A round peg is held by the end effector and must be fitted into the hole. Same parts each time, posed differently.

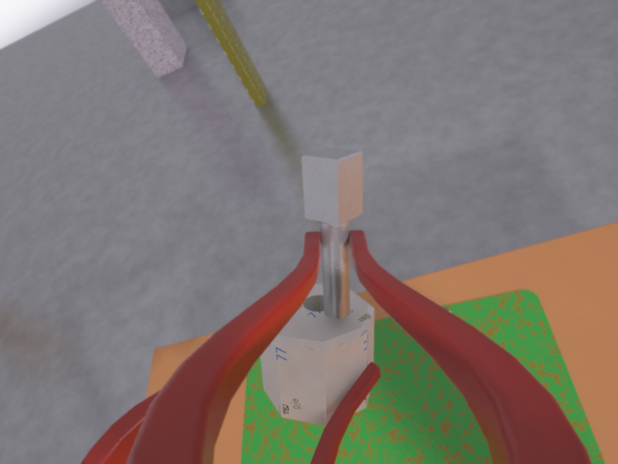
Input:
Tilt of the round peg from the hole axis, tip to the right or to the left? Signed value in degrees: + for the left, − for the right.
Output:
0

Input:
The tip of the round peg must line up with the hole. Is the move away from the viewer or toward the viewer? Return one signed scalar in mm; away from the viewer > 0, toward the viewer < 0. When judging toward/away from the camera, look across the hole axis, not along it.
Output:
+12

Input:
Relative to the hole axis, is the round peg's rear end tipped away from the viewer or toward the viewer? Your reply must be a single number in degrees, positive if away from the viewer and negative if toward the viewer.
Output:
0

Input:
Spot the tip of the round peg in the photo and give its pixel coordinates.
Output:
(337, 311)

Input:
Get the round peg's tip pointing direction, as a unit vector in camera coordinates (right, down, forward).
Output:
[0.05, 0.92, 0.38]

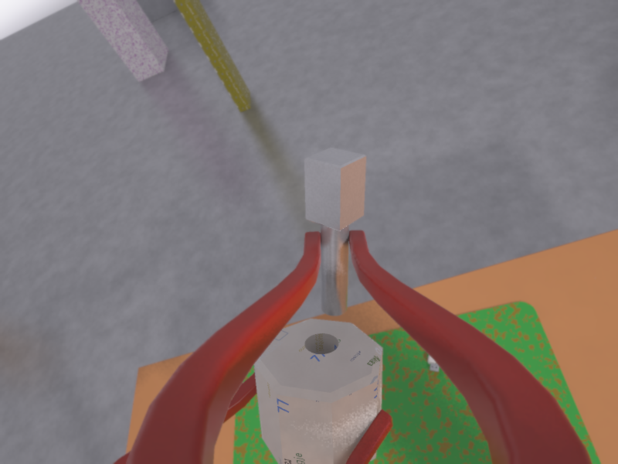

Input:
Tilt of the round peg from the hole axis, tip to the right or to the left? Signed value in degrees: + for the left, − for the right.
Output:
+1

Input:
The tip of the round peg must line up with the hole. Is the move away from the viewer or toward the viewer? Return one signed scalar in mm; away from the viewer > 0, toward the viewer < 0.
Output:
-10

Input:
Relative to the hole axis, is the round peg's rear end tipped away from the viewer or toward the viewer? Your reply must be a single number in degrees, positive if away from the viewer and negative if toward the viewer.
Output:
-5

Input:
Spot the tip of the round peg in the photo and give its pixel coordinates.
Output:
(334, 307)

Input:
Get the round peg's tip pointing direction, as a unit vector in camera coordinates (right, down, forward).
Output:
[0.02, 0.88, 0.47]

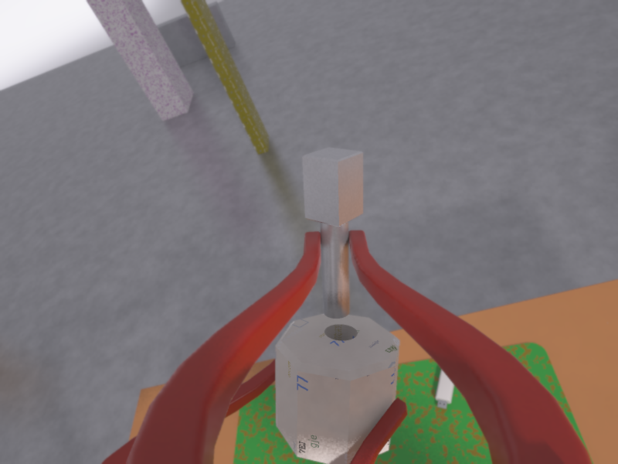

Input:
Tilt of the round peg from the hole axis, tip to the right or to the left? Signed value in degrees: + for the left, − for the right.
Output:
-3

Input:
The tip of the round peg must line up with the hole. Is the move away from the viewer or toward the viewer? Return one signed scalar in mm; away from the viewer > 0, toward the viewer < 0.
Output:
0

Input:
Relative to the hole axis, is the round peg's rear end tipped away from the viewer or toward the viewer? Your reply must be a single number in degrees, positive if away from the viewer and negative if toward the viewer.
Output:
-6

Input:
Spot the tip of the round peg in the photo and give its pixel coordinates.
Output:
(336, 311)

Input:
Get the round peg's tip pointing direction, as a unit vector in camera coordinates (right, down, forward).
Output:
[0.04, 0.92, 0.38]

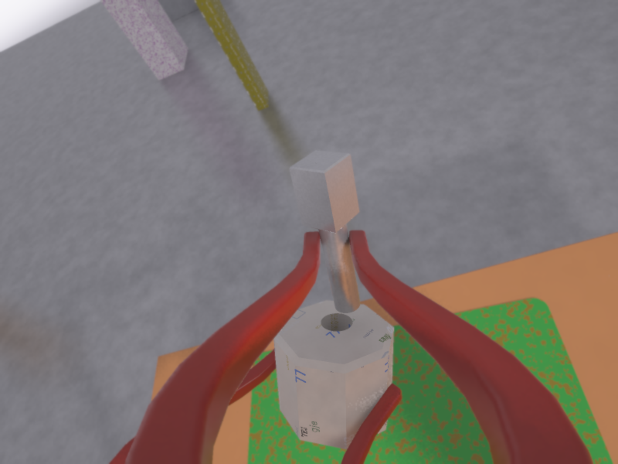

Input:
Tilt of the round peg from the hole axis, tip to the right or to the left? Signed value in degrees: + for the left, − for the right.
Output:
-8

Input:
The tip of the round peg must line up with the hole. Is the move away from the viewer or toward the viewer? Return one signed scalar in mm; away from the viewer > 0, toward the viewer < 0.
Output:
+2

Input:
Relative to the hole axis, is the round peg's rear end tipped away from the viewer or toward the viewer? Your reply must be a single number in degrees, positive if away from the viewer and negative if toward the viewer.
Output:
-9

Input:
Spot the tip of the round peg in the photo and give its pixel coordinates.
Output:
(347, 304)

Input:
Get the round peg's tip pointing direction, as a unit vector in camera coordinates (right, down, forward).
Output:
[0.19, 0.84, 0.50]

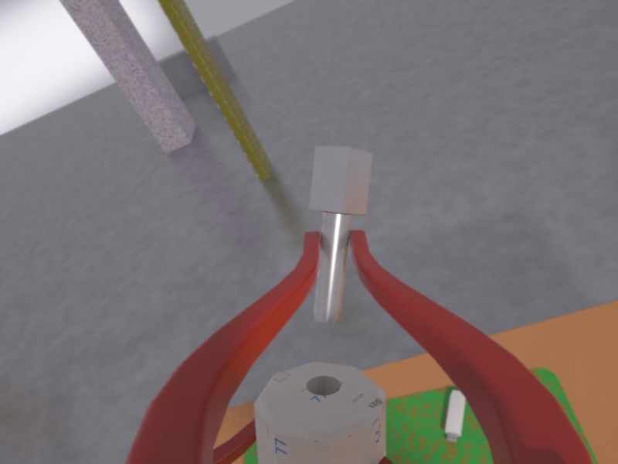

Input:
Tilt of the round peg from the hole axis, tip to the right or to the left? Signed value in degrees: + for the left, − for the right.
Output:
+8

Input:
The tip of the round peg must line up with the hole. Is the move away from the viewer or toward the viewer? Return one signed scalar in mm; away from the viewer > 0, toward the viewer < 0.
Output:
-3

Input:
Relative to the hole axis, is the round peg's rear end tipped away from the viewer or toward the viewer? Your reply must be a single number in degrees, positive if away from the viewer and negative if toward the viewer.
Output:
+9

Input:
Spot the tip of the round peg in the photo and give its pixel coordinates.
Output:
(326, 319)

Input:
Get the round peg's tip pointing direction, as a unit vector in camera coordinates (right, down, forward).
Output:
[-0.10, 0.99, 0.08]

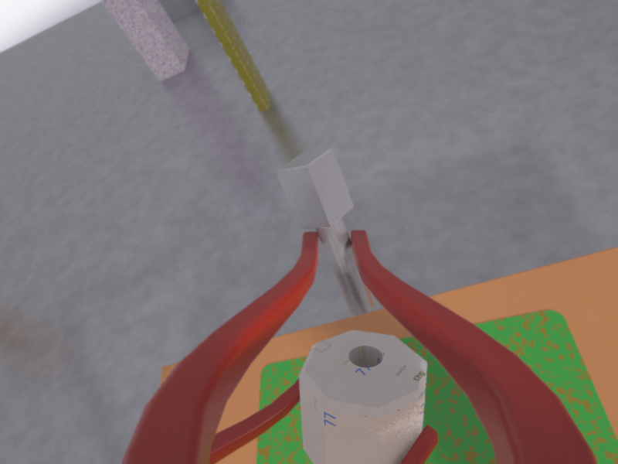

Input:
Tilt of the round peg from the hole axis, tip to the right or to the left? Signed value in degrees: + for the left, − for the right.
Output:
-18

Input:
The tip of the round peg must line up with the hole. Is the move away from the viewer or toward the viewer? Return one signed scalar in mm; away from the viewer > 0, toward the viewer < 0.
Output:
-9

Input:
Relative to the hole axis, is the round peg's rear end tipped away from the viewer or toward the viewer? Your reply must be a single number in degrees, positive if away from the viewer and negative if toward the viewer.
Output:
-2

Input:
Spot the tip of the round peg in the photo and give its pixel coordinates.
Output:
(361, 306)

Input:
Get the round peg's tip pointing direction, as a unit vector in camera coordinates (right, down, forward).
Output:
[0.36, 0.86, 0.36]

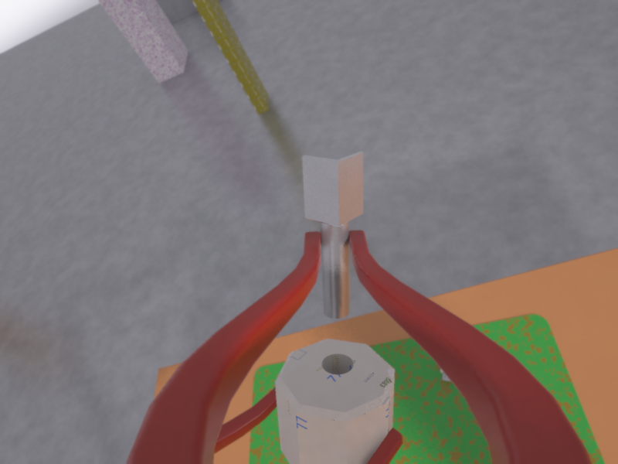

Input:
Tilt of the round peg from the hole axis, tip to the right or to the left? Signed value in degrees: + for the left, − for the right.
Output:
0

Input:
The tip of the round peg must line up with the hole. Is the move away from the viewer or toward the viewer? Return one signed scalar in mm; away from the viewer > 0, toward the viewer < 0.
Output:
0

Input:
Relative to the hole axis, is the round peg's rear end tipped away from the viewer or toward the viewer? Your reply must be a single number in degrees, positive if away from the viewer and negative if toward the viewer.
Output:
0

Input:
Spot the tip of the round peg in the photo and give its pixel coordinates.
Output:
(336, 311)

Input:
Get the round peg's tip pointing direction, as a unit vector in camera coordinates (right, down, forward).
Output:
[0.04, 0.92, 0.38]

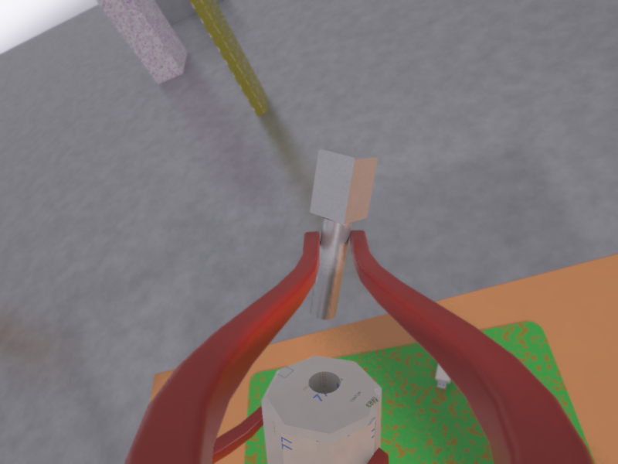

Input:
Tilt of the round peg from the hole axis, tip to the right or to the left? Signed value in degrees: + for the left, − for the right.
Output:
+10

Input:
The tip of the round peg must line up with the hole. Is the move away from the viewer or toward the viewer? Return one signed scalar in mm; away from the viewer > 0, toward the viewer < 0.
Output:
-2

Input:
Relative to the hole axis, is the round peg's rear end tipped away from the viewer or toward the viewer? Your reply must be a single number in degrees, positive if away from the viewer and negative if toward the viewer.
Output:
+3

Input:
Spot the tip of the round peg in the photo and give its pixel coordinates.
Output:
(322, 312)

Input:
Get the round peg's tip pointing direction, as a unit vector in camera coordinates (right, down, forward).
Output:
[-0.13, 0.94, 0.33]
